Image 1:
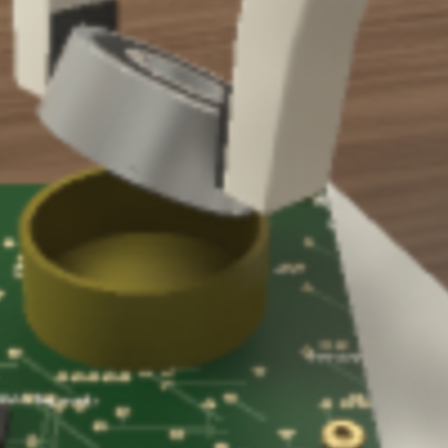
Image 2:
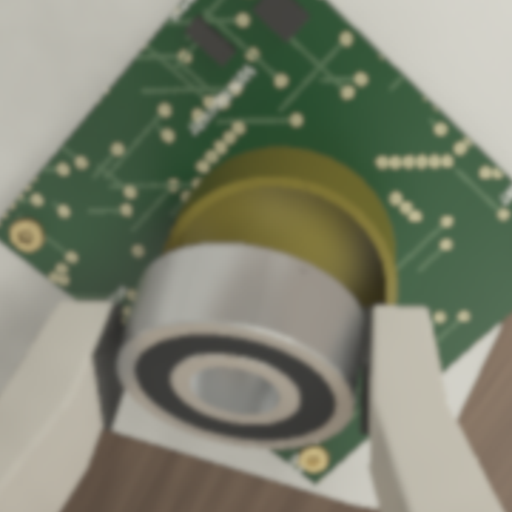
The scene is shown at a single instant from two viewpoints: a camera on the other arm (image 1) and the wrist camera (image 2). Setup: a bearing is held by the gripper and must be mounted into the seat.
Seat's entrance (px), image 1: (145, 221)
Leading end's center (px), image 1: (146, 156)
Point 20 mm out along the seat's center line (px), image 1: (143, 113)
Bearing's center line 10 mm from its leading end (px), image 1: (173, 99)
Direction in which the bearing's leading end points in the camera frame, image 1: [-0.42, 0.89, 0.19]
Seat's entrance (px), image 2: (277, 290)
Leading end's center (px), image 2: (251, 317)
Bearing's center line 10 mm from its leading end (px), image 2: (240, 369)
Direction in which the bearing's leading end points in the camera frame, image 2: [0.13, -0.83, 0.54]
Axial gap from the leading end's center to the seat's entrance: 14.2 mm
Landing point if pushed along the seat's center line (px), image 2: (260, 279)
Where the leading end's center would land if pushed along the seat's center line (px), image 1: (147, 233)

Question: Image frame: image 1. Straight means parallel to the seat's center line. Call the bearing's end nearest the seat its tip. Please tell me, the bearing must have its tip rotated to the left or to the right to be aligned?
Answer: To the right.

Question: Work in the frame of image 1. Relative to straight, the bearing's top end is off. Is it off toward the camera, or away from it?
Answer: away

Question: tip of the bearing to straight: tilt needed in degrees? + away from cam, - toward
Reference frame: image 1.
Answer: +15°

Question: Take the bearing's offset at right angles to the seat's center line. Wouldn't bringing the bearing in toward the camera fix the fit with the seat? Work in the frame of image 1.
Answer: No

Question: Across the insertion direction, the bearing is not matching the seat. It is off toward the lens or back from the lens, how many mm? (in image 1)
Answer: Toward the lens, 3.6 mm.

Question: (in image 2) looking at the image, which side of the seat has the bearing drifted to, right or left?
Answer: left
